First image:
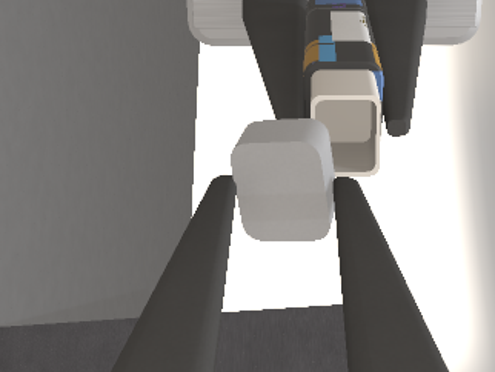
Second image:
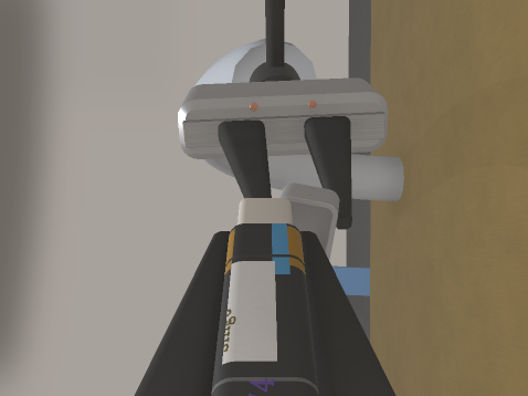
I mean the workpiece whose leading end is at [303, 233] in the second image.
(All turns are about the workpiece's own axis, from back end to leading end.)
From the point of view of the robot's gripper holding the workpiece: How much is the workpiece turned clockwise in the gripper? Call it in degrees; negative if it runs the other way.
-9
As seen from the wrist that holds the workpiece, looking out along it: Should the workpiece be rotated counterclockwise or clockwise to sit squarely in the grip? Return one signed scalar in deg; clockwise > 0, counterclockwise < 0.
9
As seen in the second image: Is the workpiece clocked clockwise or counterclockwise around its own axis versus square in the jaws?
Clockwise
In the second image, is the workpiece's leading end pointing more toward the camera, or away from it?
Toward
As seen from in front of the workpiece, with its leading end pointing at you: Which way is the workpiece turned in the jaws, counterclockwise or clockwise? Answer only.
Clockwise
